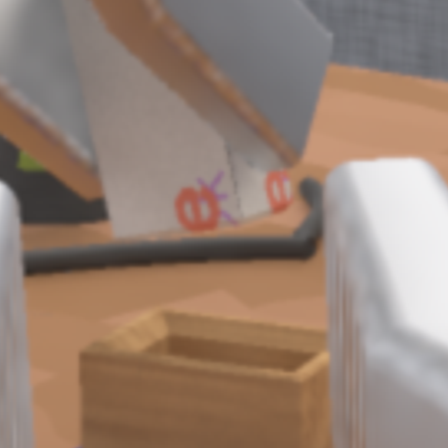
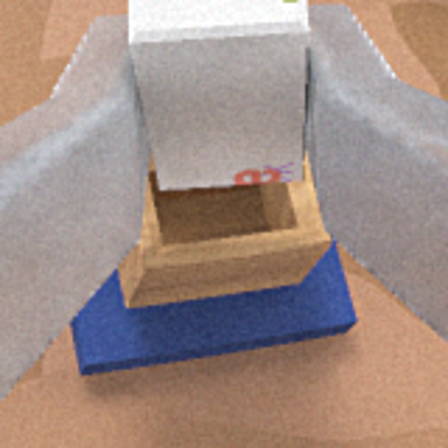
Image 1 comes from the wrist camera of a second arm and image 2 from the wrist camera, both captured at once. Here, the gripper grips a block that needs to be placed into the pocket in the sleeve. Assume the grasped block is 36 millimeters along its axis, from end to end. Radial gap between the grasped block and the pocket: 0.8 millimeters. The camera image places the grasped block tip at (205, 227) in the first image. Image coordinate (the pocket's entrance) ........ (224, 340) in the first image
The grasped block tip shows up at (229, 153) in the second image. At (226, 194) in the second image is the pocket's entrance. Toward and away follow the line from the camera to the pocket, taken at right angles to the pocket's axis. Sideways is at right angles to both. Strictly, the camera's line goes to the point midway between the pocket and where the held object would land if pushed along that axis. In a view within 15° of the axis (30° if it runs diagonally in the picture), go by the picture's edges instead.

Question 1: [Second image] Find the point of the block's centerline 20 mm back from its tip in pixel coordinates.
(223, 74)

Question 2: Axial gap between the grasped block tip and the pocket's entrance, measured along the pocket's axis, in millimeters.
13 mm

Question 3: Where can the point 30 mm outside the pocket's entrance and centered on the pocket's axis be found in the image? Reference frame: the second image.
(286, 88)

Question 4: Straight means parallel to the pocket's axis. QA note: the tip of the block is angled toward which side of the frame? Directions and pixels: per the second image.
Right

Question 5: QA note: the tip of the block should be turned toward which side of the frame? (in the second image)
Left

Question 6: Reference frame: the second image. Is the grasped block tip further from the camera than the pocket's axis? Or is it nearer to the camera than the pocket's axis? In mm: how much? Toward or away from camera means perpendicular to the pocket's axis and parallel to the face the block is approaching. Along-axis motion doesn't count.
1 mm nearer

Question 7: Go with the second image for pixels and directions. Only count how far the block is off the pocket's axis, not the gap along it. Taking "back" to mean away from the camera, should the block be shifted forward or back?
back

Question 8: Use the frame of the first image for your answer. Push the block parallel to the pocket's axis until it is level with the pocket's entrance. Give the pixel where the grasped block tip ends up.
(206, 336)

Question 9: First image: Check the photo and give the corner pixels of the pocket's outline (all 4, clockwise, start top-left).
(123, 343), (168, 316), (325, 337), (284, 365)

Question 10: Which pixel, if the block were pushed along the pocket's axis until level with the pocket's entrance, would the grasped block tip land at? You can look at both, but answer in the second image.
(208, 193)

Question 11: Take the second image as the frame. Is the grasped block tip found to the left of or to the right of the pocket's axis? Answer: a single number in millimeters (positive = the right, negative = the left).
-2

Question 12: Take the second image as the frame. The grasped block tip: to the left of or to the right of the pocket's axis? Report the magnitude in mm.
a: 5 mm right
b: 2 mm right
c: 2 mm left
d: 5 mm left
c

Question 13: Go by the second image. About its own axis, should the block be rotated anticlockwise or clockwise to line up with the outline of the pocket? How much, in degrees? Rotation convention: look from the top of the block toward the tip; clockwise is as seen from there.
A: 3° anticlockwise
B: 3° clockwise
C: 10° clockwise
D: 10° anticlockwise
D

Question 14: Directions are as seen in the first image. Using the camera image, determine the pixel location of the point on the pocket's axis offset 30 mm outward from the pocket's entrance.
(222, 73)

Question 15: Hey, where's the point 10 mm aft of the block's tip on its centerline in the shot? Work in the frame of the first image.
(185, 138)

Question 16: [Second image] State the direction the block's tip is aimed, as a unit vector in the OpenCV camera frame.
[0.00, 0.53, 0.85]

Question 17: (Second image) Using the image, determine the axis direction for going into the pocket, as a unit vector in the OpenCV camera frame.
[-0.27, 0.52, 0.81]

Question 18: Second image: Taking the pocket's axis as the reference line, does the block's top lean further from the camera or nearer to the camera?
nearer

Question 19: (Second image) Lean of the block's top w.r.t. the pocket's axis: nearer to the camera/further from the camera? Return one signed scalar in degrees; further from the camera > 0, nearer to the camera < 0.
-7
